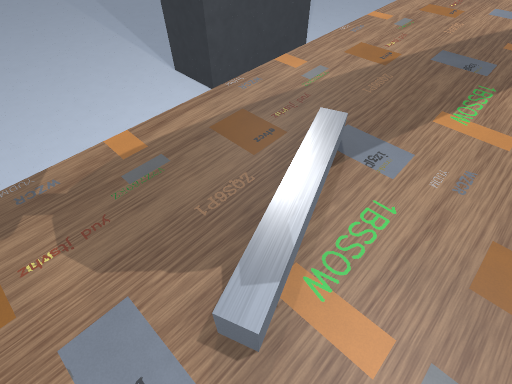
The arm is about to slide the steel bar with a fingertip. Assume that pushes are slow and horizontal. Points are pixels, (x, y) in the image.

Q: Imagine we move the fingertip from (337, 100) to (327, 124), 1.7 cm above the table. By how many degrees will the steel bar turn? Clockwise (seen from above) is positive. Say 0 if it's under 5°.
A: 0
